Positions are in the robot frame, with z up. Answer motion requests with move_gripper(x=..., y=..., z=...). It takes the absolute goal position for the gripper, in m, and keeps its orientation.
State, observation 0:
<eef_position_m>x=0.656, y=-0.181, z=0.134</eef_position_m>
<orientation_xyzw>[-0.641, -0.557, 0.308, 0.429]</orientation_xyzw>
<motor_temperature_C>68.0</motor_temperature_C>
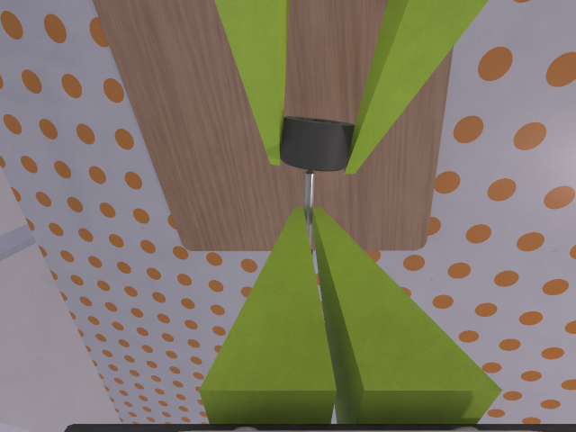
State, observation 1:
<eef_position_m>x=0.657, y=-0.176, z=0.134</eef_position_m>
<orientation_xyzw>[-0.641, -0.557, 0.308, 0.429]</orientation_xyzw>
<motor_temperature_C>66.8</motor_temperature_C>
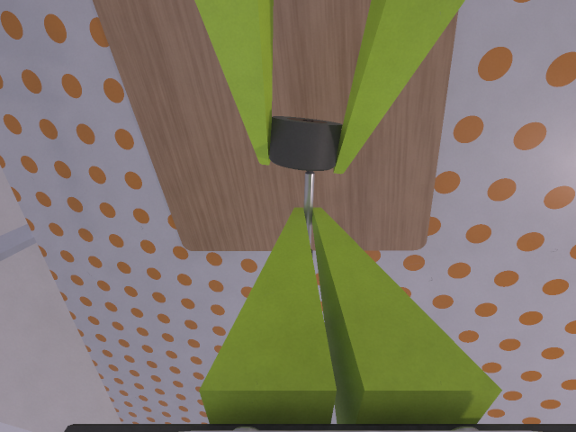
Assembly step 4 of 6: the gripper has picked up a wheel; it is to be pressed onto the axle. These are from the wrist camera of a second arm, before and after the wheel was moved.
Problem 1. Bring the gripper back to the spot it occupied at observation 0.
move_gripper(x=0.656, y=-0.181, z=0.134)
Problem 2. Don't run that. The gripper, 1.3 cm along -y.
move_gripper(x=0.657, y=-0.189, z=0.134)
